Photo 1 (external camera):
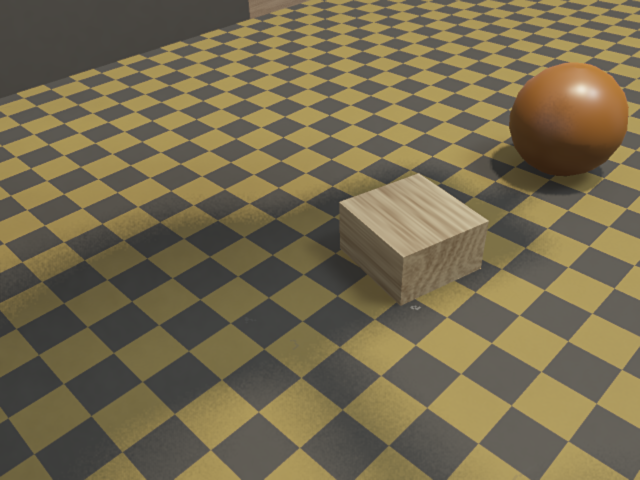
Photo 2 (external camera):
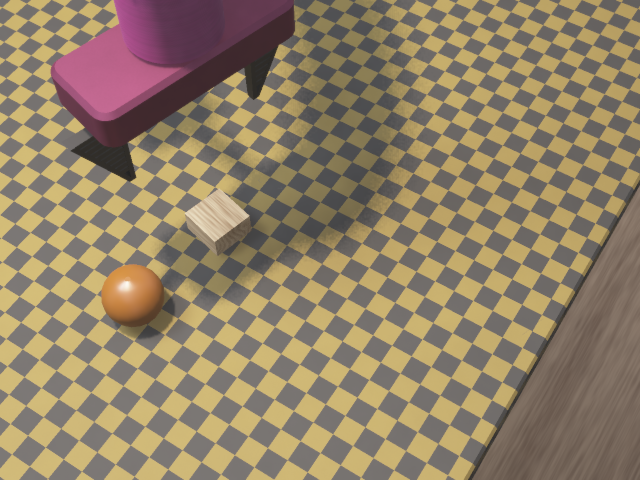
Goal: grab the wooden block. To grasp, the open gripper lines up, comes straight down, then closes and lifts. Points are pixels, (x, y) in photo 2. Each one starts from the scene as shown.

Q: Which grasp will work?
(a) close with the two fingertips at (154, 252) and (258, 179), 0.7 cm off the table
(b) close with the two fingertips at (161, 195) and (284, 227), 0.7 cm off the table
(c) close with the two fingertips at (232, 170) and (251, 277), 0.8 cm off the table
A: (a)
